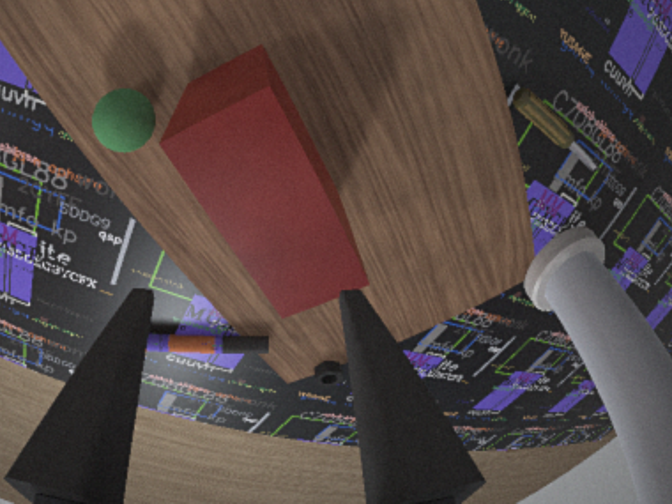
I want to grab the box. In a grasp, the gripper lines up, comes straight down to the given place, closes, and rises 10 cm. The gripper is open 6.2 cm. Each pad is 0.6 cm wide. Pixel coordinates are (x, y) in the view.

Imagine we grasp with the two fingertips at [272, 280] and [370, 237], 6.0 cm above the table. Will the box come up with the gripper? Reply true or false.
true
